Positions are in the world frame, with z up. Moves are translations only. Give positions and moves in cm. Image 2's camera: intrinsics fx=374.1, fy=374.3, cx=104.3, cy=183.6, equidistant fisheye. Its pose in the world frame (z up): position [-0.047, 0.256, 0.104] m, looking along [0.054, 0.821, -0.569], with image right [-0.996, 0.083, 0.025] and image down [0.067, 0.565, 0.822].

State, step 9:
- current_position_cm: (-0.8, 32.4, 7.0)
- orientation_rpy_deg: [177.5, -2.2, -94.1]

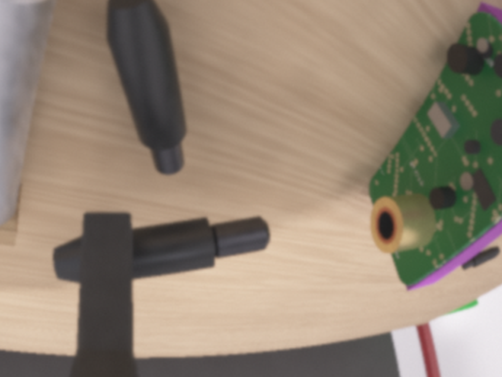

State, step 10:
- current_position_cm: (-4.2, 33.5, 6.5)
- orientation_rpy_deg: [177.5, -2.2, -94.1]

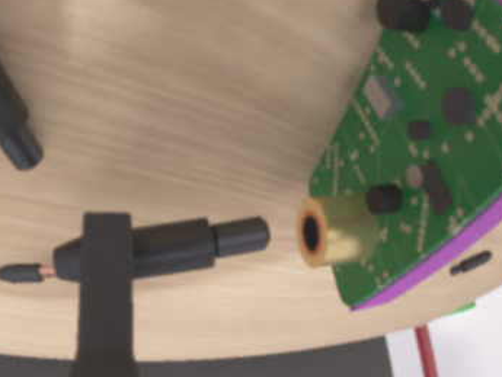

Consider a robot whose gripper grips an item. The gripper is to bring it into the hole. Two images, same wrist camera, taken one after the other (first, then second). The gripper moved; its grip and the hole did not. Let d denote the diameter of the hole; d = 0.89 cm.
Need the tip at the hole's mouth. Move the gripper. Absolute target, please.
(-5.4, 33.5, 6.7)

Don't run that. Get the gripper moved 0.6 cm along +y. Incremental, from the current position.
(0.0, 0.6, 0.0)

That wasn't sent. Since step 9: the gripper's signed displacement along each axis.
(-3.4, 1.1, -0.5)

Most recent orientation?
[177.5, -2.2, -94.1]
